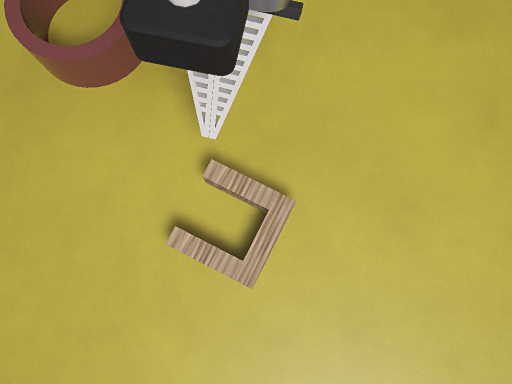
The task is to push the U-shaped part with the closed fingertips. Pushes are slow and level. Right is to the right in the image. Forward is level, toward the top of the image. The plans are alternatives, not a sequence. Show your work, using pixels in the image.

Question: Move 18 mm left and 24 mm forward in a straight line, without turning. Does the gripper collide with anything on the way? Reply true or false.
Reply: Path of the gripper's tip: (209, 136) to (184, 102)
Height above the table: 53 mm to 53 mm
Nothing is in the way.
Answer: false

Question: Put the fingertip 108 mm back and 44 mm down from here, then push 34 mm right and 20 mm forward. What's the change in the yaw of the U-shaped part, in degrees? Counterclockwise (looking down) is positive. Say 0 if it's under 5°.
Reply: Center of mass: (239, 228)
Path: (212, 296) to (258, 268)
Looking along the push, its line passes 33 mm right of the center of mass.
Pushing on the right turns it counterclockwise.
Answer: 26

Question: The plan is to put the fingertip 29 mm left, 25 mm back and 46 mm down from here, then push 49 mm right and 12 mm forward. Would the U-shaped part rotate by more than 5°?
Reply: Center of mass: (239, 228)
Path: (177, 185) to (241, 170)
Looking along the push, its line passes 44 mm left of the center of mass.
Pushing on the left turns it clockwise.
Answer: Yes

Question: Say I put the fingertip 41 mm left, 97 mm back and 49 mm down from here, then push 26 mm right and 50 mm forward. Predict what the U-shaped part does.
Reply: Center of mass: (239, 228)
Path: (159, 280) to (195, 213)
Looking along the push, its line passes 36 mm left of the center of mass.
Pushing on the left turns it clockwise.
Answer: It slides, and turns clockwise by about 40° (seen from above).

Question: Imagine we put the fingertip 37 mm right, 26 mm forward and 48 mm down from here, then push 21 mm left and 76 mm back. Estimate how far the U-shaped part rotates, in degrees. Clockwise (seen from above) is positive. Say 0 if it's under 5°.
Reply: Center of mass: (239, 228)
Path: (262, 123) to (234, 217)
Looking along the push, its line passes 6 mm right of the center of mass.
Pushing on the right turns it counterclockwise.
Answer: -13

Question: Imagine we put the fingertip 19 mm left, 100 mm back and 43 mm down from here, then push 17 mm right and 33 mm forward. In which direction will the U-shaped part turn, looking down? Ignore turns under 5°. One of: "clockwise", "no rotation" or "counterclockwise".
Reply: Center of mass: (239, 228)
Path: (186, 285) to (209, 240)
Looking along the push, its line passes 16 mm left of the center of mass.
Pushing on the left turns it clockwise.
Answer: clockwise
